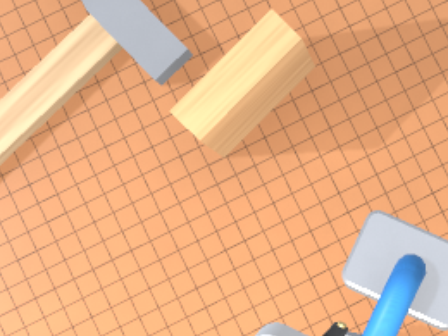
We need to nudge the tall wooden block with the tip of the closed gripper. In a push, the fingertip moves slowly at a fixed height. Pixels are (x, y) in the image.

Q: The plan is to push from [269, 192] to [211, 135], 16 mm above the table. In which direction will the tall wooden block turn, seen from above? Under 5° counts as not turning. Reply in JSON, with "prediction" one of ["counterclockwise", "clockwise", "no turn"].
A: {"prediction": "clockwise"}
